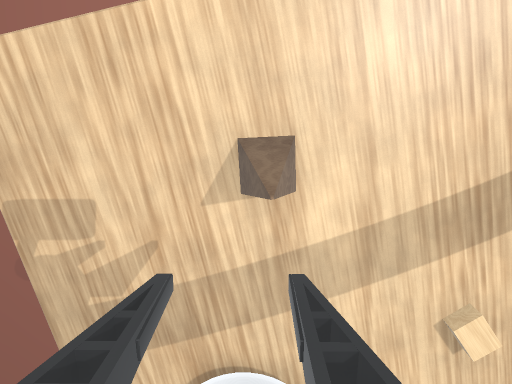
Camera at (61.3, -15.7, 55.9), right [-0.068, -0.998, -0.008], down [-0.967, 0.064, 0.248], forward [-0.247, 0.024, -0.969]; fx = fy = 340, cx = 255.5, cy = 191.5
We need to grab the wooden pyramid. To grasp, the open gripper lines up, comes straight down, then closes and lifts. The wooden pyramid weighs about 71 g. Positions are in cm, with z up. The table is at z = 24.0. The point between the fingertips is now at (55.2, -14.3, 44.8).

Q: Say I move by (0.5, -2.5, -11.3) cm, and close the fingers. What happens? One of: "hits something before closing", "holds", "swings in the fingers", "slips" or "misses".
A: holds

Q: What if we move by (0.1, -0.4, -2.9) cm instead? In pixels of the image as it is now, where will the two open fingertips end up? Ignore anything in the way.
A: (198, 247) and (292, 248)

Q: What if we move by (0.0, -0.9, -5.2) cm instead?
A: (214, 230) and (296, 230)

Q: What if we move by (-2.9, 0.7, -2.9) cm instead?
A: (180, 307) and (270, 308)

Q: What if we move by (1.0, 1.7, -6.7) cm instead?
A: (169, 205) and (246, 206)
